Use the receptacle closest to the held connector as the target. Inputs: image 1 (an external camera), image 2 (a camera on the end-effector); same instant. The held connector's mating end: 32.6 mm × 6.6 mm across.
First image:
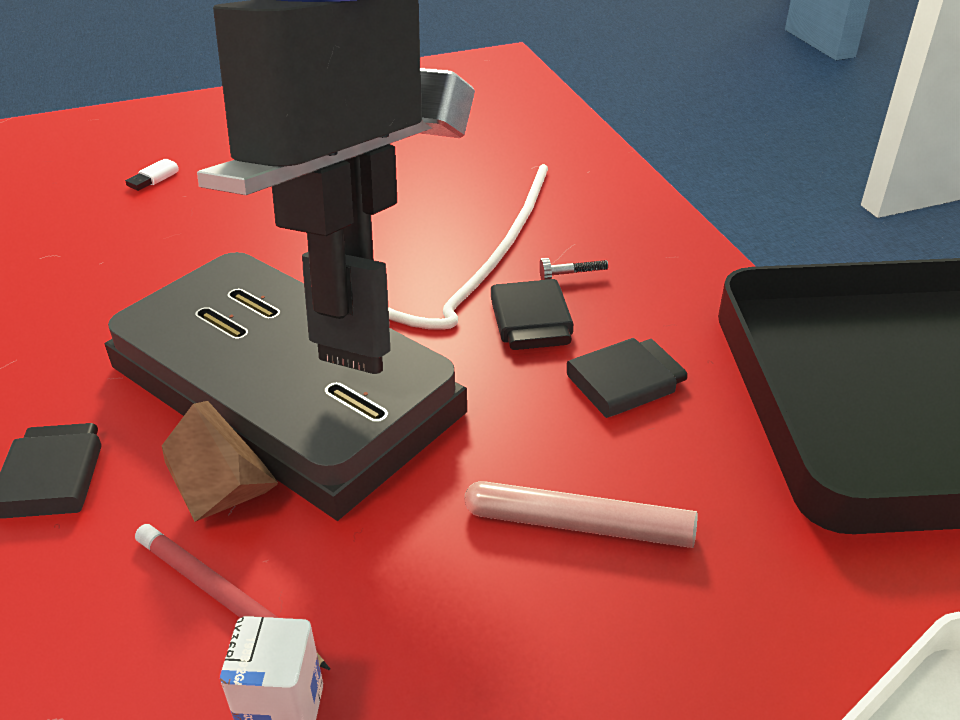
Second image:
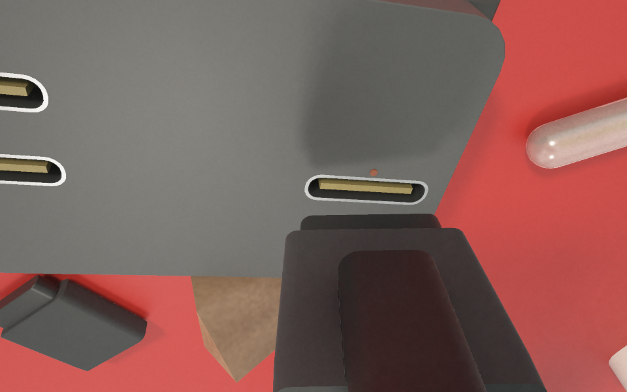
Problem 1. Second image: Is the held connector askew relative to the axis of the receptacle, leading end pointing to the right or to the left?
Right
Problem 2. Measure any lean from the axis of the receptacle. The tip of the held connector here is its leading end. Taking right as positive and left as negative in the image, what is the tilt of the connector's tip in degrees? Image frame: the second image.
2.4°
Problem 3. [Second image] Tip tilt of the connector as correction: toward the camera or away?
As correction, the tip should be tilted 13.7° toward the camera.
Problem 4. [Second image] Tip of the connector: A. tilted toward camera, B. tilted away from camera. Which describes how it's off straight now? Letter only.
B
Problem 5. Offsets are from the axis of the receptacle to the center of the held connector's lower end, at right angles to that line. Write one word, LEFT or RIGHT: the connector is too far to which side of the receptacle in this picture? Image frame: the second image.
LEFT
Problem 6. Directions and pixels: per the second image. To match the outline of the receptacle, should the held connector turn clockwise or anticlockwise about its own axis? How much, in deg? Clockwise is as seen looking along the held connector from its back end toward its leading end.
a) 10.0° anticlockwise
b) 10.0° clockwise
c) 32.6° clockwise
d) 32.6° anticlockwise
b
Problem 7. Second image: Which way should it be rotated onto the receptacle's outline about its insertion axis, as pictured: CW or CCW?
CW
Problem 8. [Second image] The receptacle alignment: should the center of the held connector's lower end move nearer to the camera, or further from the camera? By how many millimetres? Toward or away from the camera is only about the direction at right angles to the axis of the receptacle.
4.8 mm further
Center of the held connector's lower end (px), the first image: x=350, y=364
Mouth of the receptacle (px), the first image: x=355, y=401
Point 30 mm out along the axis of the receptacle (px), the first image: x=349, y=349
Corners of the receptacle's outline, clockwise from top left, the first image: x=324, y=390, x=335, y=382, x=388, y=412, x=377, y=421
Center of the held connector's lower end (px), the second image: x=369, y=225
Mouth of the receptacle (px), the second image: x=367, y=190
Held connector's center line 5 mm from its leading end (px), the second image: x=371, y=237
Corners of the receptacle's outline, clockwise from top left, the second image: x=310, y=176, x=427, y=184, x=419, y=203, x=306, y=196
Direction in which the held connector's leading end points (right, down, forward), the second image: [0.00, -0.48, 0.88]
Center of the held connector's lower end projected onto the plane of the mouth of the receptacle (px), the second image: x=355, y=180
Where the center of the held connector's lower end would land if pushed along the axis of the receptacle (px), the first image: x=354, y=393
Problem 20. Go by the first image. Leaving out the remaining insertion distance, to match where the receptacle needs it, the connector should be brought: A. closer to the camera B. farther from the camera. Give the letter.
A
